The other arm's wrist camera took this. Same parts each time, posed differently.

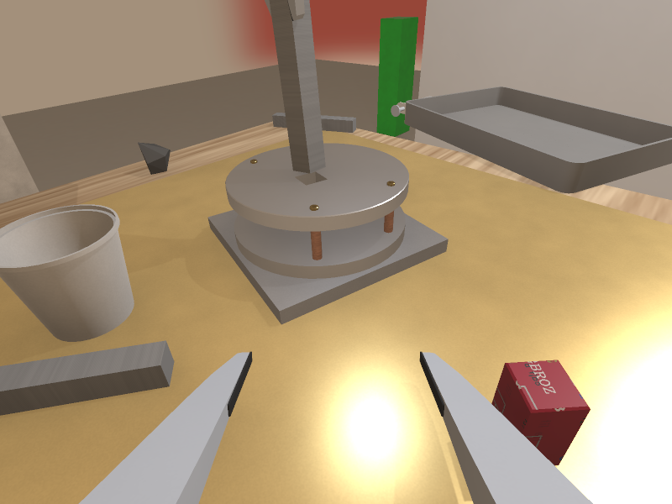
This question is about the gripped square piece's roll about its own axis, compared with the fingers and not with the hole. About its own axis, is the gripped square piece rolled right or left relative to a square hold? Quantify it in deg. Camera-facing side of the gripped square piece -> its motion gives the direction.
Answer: Right, 19 degrees
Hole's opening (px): (310, 178)
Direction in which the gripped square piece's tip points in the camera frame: [0.08, 0.88, 0.47]

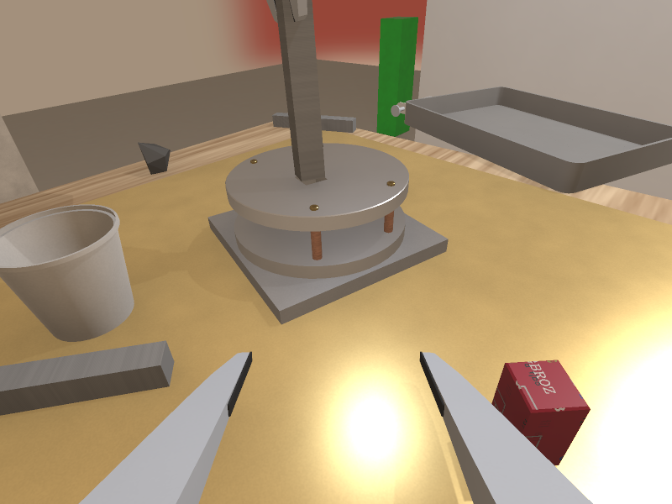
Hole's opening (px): (310, 178)
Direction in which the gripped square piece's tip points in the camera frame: [0.06, 0.87, 0.49]

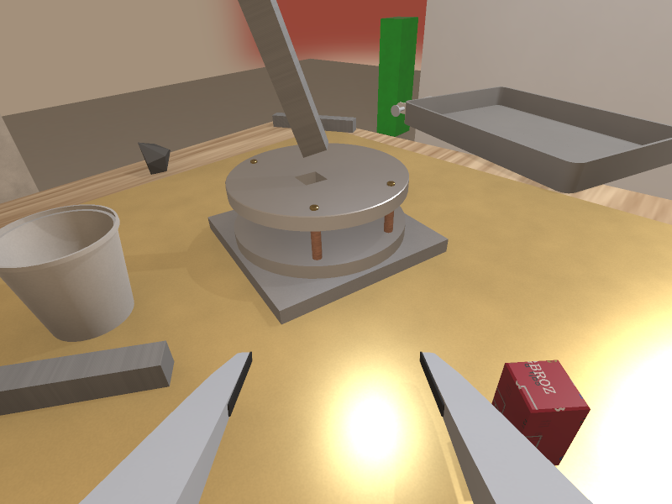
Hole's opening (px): (310, 178)
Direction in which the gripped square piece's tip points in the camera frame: [0.34, 0.79, 0.52]

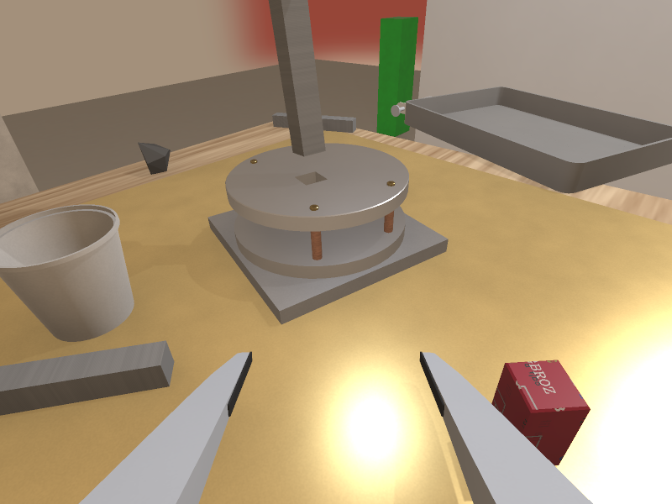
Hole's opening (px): (310, 178)
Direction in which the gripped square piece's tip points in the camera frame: [0.11, 0.87, 0.48]

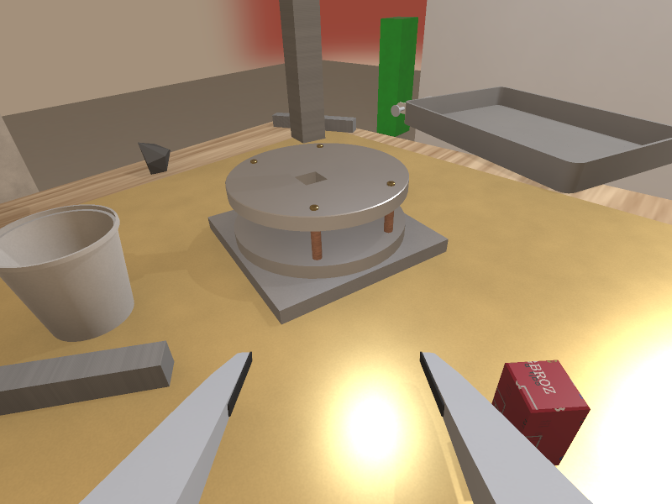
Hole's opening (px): (310, 178)
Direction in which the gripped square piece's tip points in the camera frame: [0.03, 0.83, 0.56]

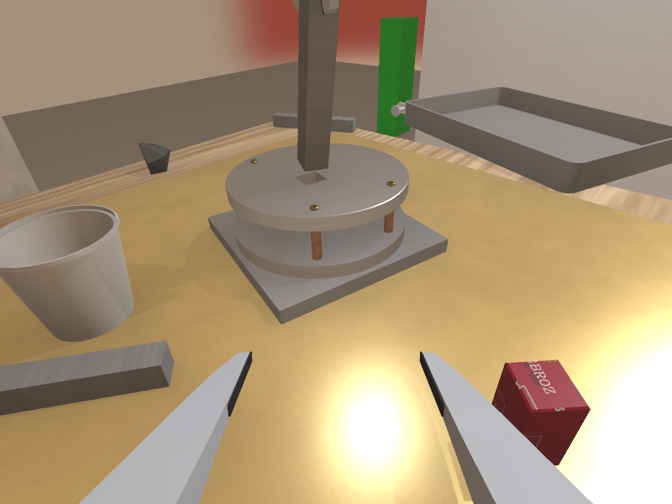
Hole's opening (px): (310, 178)
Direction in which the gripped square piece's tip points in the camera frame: [-0.08, 0.72, 0.69]

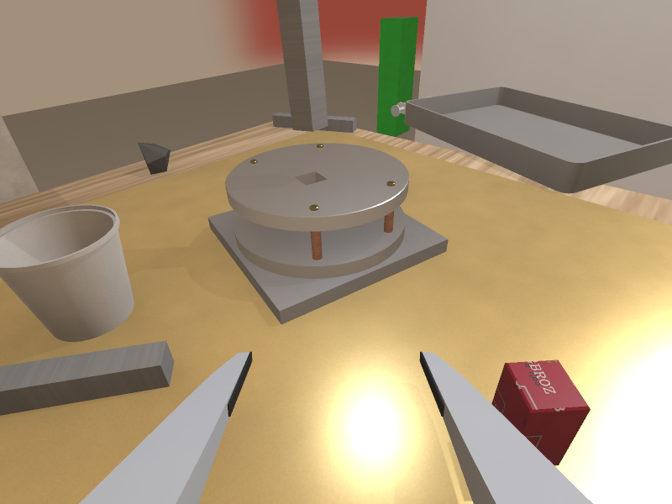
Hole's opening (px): (310, 178)
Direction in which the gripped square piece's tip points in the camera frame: [0.08, 0.86, 0.50]

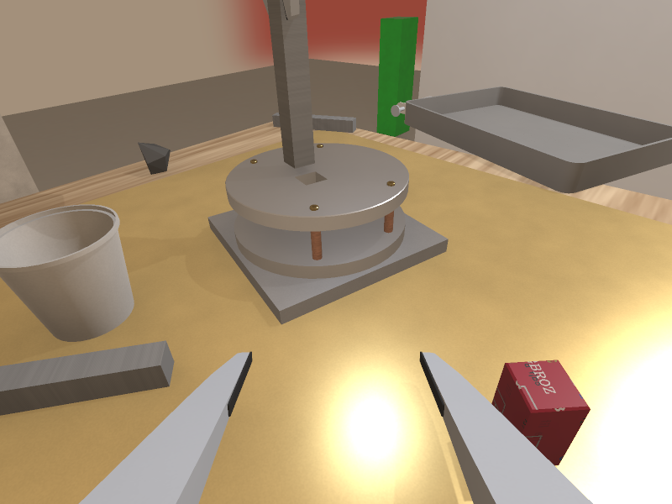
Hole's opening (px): (310, 178)
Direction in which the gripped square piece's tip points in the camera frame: [0.03, 0.83, 0.56]
